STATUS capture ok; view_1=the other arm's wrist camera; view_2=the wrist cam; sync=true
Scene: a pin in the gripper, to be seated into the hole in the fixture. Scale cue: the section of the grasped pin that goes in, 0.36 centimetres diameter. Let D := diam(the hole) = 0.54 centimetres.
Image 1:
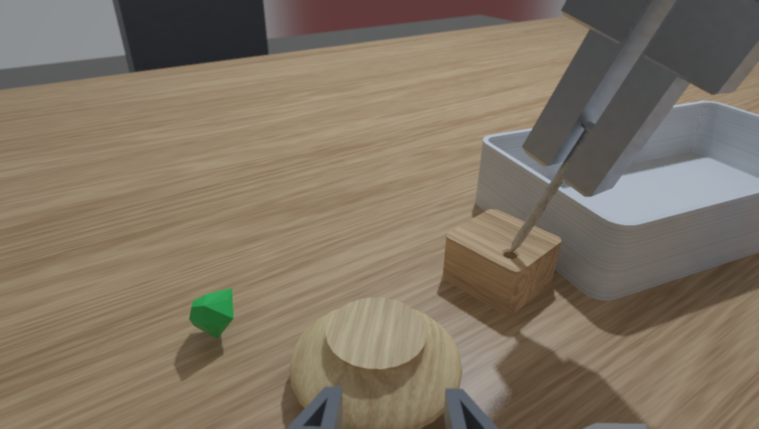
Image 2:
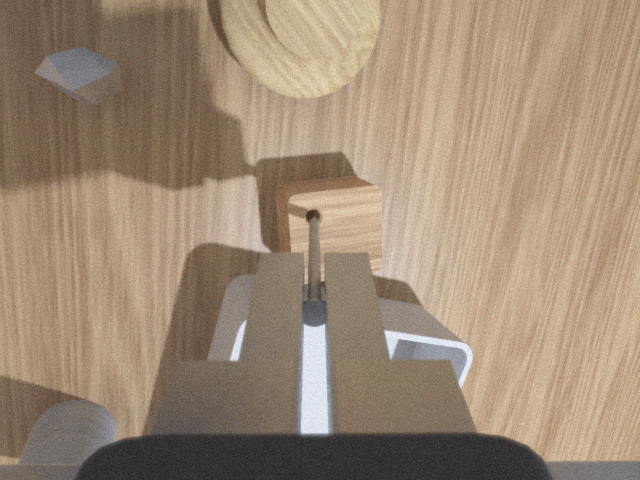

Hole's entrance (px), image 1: (510,253)
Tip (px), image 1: (510,253)
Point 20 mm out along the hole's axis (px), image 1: (518,209)
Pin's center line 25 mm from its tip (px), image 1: (542,203)
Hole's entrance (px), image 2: (313,217)
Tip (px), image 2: (314,217)
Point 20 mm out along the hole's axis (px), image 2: (331,232)
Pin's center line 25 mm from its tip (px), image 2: (314,250)
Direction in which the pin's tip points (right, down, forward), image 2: [-0.01, -0.46, 0.89]
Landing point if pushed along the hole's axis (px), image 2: (314,217)
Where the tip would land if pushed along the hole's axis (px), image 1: (510,253)
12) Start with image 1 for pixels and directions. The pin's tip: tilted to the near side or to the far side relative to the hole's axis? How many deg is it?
0.0°
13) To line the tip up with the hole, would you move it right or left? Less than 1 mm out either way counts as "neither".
neither
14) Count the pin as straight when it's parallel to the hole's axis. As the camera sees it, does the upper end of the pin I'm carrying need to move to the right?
No
